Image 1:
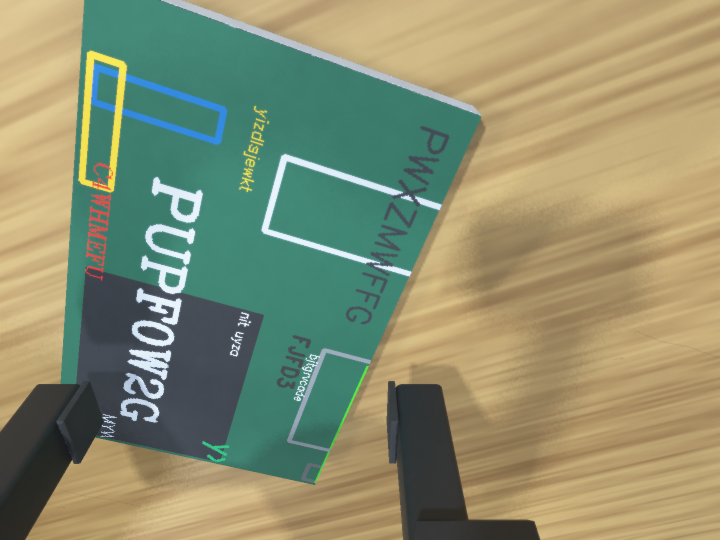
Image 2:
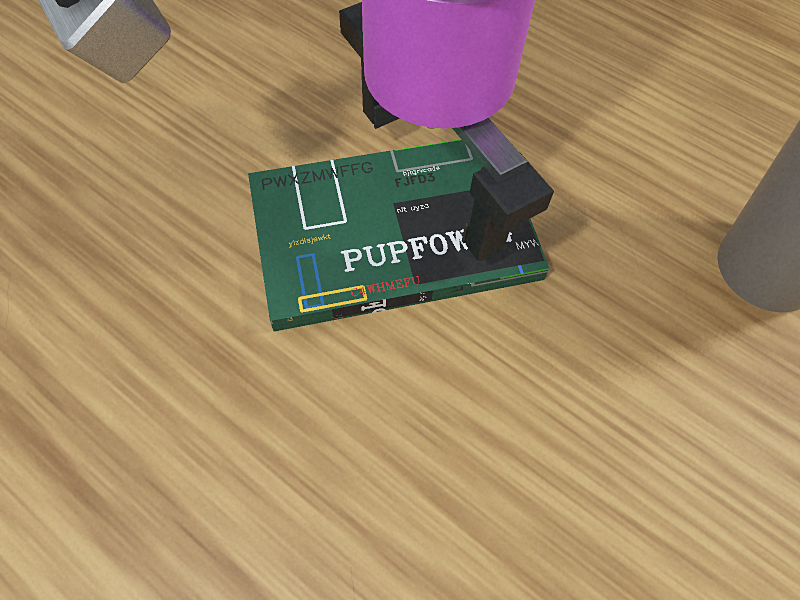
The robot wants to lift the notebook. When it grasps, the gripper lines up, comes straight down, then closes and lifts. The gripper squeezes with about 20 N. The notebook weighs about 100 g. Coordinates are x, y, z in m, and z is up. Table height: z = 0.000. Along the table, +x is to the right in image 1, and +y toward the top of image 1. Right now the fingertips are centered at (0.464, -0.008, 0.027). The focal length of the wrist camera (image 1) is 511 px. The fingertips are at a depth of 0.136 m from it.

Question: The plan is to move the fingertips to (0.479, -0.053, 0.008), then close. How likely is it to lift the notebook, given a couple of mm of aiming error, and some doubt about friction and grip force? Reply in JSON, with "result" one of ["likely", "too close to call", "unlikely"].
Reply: {"result": "unlikely"}

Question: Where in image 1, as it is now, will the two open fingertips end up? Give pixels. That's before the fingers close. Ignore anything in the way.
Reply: (199, 457) and (423, 457)

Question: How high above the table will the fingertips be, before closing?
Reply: 0.008 m
